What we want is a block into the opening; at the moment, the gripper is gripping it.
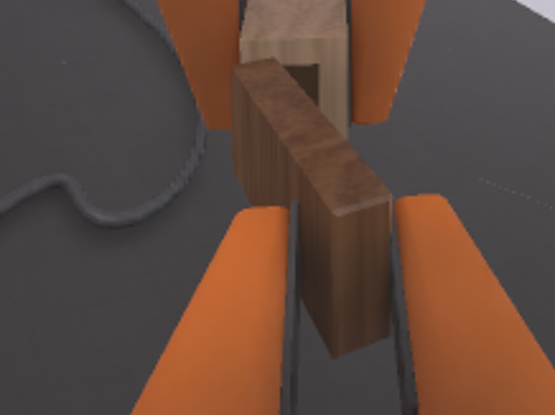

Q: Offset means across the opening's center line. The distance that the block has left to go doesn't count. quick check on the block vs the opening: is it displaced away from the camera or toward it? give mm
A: toward the camera, 2 mm
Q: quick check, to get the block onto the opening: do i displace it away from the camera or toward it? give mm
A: away from the camera, 2 mm
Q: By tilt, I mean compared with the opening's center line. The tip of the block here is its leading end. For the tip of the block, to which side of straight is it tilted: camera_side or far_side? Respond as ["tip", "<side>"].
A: ["tip", "far_side"]
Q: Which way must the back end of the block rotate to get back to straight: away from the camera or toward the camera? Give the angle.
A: Away from the camera, 11°
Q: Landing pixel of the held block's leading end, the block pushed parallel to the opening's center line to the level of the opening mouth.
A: x=254, y=102
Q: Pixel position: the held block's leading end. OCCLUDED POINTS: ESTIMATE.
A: x=252, y=111
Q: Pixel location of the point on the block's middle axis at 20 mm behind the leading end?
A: x=289, y=165
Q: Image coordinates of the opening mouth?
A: x=295, y=112
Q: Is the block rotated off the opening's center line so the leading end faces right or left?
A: left
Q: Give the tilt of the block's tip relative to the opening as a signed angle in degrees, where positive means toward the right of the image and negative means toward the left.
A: -20°
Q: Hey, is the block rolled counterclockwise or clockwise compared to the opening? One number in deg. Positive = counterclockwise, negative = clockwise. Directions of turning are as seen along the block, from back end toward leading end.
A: -1
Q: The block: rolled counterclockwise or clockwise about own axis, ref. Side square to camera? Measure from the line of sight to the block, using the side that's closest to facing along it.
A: clockwise
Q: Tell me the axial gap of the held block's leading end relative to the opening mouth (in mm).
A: 3 mm
